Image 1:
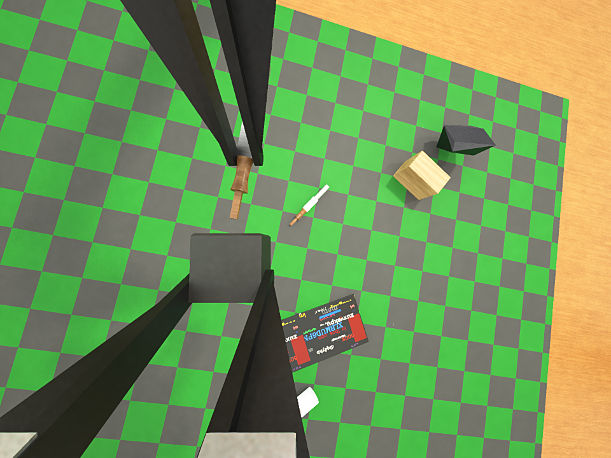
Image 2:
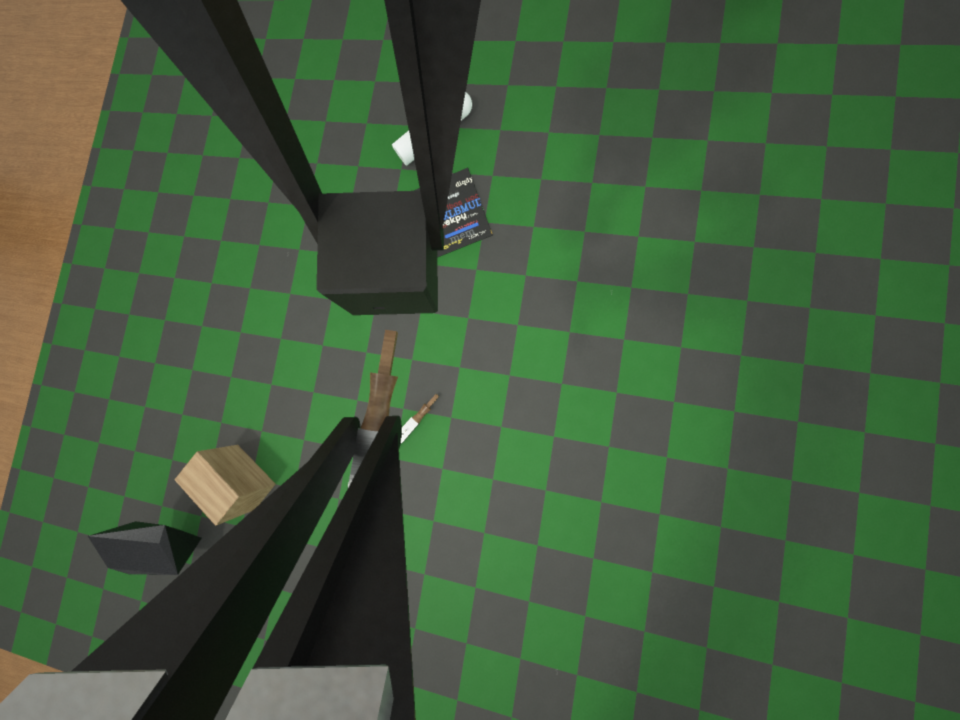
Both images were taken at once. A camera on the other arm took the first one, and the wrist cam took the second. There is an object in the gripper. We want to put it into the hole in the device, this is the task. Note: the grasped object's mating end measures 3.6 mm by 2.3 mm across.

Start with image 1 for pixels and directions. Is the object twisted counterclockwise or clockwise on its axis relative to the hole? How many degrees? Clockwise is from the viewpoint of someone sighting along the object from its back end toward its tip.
Can't tell exactly from this view: somewhere between 16° clockwise and 20° counterclockwise. I'd look again from closer, or from another side.

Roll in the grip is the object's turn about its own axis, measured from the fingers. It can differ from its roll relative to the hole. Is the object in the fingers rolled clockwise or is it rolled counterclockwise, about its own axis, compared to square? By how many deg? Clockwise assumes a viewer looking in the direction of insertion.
Unclear from this view: probably between 12° clockwise and 24° counterclockwise. A closer look or another angle would help.

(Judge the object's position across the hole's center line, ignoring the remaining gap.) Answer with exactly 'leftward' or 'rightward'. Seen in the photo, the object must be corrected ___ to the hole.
rightward

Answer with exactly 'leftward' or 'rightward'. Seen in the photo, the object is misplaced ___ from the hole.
leftward

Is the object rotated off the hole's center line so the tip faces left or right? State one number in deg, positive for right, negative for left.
-10

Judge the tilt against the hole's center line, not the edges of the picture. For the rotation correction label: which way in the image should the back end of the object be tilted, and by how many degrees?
Left, 10°
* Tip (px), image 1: [233, 218]
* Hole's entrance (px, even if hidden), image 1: [243, 234]
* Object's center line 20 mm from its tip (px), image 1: [241, 181]
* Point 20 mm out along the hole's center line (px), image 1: [244, 196]
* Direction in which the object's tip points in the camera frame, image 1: [-0.17, 0.98, -0.08]
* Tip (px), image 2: [391, 331]
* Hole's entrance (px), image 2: [378, 308]
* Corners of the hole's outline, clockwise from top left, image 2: [371, 307], [383, 307], [385, 308], [374, 309]
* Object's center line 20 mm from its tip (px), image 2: [381, 392]
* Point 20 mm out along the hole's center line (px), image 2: [378, 368]
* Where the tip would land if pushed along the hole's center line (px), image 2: [391, 306]
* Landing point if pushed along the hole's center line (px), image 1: [233, 234]
